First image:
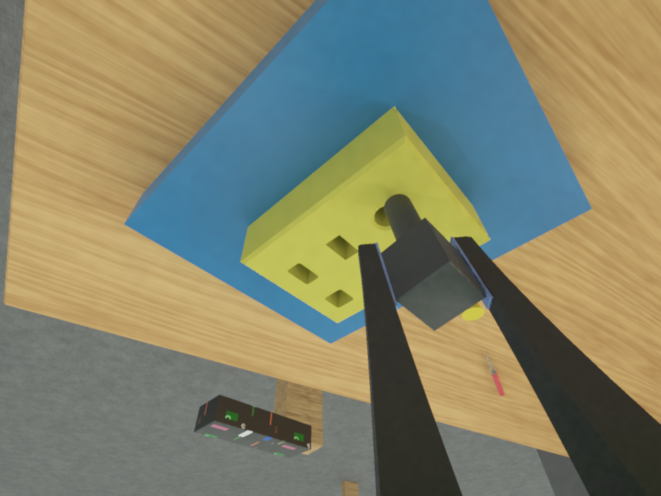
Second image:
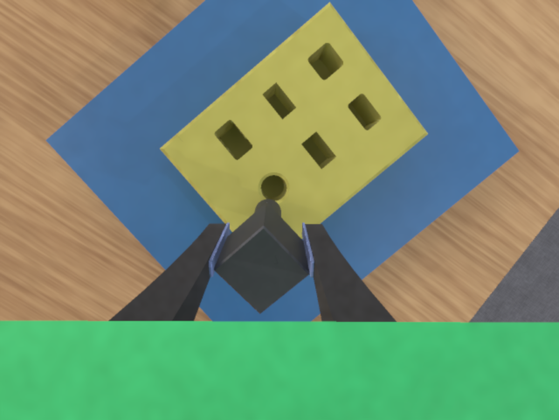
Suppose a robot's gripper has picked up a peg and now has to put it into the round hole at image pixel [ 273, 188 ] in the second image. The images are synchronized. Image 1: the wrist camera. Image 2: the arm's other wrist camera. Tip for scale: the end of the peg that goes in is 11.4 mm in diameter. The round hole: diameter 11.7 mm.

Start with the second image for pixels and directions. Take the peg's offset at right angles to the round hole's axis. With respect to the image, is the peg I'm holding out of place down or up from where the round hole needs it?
down
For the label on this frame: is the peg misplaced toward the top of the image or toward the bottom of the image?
Bottom
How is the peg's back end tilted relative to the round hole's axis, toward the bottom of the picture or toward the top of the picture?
Down
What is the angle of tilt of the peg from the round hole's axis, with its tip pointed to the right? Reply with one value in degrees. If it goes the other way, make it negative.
+3
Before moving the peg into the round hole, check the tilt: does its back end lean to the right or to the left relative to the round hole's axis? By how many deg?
Left, 3°
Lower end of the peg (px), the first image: (397, 206)
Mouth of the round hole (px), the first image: (387, 218)
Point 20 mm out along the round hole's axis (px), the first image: (394, 249)
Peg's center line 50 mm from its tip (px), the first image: (435, 284)
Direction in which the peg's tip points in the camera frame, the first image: [-0.07, -0.56, 0.83]
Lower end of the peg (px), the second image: (268, 211)
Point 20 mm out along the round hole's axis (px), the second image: (275, 191)
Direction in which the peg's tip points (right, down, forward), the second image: [0.00, -0.27, 0.96]
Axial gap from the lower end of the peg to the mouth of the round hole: 5.1 mm
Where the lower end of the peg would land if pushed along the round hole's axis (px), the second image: (267, 210)
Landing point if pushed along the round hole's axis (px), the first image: (395, 199)
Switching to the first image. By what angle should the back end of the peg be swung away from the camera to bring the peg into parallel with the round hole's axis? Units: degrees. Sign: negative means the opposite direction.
+8
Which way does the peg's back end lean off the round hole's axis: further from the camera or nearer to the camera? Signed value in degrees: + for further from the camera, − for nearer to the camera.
-8
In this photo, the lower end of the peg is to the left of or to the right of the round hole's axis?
Right
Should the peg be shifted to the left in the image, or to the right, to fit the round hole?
It should be shifted to the left.
